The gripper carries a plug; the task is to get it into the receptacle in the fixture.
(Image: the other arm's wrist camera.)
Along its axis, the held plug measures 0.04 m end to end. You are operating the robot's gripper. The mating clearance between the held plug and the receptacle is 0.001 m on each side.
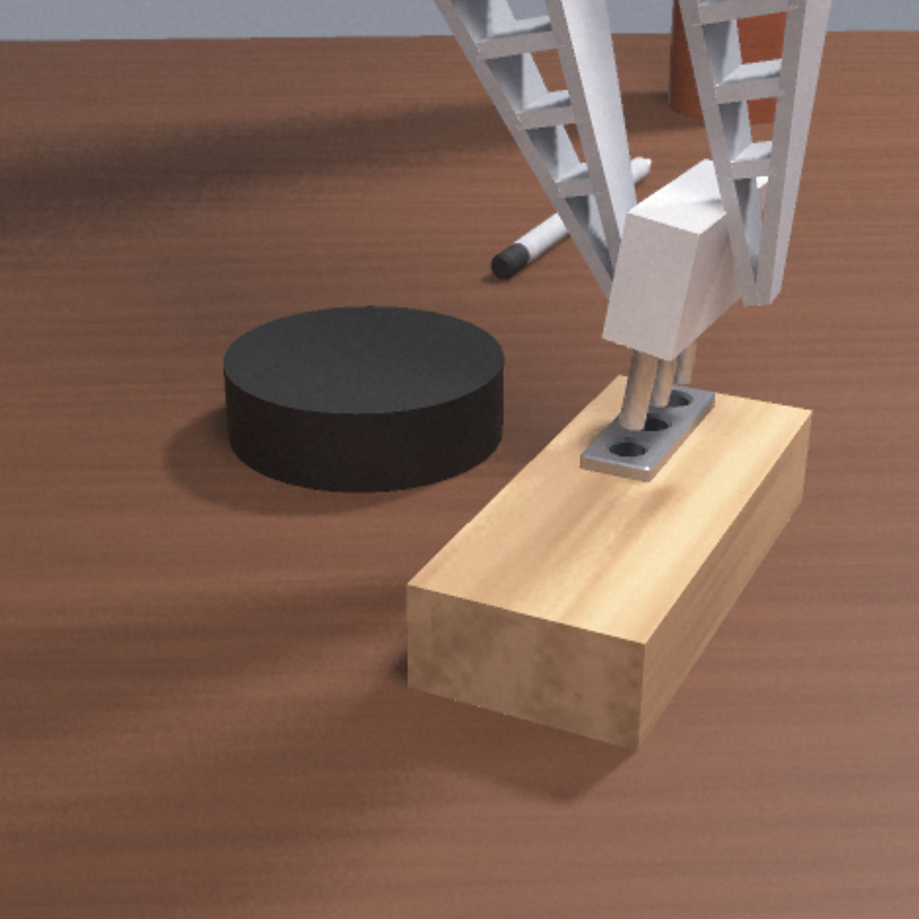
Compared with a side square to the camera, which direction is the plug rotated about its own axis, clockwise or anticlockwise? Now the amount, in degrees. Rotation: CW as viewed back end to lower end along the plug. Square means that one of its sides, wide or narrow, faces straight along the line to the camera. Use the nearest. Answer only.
16 degrees clockwise
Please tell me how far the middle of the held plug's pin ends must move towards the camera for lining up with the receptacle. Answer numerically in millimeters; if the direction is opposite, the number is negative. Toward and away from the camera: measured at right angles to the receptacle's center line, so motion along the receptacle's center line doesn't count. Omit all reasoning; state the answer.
1.7
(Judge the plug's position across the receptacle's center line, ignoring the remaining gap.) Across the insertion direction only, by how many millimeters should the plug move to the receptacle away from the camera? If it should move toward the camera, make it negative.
-1.7 mm
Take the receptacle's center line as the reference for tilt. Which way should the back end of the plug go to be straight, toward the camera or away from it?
Away from the camera, by 2°.
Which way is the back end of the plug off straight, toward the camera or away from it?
Toward the camera, by 2°.
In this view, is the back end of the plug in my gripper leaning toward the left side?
No
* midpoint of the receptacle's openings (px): (650, 421)
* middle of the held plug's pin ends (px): (655, 400)
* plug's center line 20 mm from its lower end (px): (678, 302)
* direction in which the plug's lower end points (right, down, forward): [-0.13, 0.84, 0.52]
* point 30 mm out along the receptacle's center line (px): (660, 267)
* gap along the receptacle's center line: 3.6 mm
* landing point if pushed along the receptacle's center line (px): (654, 418)
